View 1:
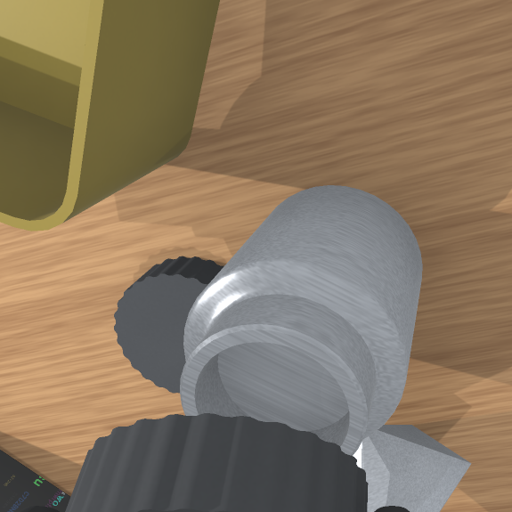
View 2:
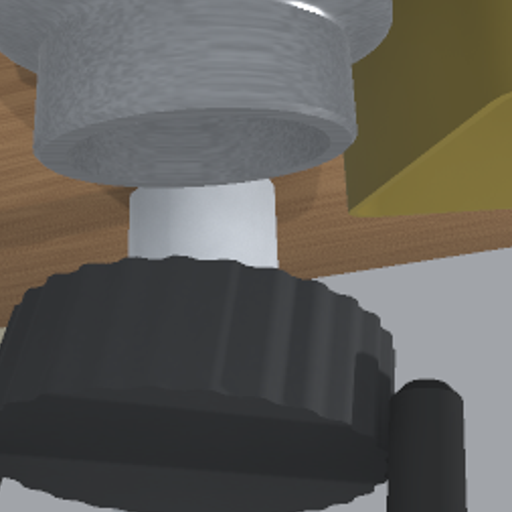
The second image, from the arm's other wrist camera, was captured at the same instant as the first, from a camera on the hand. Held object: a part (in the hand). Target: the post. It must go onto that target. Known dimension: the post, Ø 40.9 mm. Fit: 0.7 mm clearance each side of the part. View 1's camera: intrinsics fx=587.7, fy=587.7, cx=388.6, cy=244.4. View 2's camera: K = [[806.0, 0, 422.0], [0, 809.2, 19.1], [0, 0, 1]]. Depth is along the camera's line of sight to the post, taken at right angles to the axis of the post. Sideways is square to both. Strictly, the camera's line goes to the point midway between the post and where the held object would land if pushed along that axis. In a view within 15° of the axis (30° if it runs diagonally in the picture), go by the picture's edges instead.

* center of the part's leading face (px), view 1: [231, 481]
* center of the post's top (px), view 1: [271, 410]
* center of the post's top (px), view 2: [203, 153]
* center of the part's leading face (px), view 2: [209, 348]
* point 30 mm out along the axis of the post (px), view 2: [207, 403]
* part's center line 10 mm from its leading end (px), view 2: [193, 433]
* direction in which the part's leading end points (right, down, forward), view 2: [0.00, -0.71, 0.70]
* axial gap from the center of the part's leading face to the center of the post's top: 23.8 mm
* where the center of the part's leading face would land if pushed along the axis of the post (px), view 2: [206, 161]
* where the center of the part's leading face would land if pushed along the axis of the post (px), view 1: [273, 394]

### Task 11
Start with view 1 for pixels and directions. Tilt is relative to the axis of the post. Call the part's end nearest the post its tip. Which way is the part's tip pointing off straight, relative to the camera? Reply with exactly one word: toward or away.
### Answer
toward

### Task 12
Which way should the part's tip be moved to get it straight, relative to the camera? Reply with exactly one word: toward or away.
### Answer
away

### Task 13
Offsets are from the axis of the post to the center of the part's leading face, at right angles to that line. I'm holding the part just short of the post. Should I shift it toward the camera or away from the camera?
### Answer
I should shift it away from the camera.

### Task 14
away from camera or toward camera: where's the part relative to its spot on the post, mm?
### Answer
toward camera, 4.0 mm

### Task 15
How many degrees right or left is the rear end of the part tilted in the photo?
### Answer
15° right.
